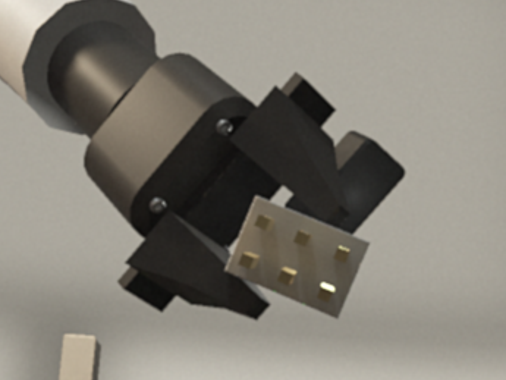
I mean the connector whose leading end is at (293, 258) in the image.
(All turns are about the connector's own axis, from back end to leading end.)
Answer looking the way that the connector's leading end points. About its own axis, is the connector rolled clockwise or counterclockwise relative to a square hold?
clockwise
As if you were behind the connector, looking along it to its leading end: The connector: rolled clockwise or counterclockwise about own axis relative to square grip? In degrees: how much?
clockwise, 18 degrees
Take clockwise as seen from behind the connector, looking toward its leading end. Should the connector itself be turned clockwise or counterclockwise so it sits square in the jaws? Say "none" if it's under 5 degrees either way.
counterclockwise
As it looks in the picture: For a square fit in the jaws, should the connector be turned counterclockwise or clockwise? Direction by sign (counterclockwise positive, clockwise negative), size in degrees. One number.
-18
